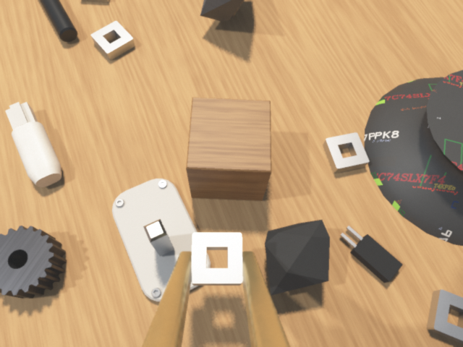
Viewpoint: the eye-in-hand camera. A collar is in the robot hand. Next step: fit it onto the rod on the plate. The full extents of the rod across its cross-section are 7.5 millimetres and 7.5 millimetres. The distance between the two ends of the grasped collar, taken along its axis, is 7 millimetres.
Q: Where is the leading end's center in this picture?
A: (217, 260)
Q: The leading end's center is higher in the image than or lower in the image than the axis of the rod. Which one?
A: lower
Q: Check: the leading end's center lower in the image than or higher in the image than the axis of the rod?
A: lower
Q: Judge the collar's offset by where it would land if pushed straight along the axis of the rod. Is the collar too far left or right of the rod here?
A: right
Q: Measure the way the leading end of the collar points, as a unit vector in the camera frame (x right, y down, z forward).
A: [-0.04, 0.40, 0.92]
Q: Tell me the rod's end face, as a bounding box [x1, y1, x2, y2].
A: [146, 221, 163, 238]
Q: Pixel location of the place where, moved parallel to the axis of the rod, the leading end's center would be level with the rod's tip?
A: (217, 261)
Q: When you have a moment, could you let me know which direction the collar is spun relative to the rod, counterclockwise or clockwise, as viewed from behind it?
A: Clockwise
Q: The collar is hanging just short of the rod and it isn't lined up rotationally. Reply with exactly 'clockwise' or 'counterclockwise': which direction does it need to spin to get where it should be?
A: counterclockwise
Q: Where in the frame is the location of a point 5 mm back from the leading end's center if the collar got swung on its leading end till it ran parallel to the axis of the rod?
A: (217, 258)
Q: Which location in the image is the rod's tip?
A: (154, 229)
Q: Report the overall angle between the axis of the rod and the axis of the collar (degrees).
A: 0°
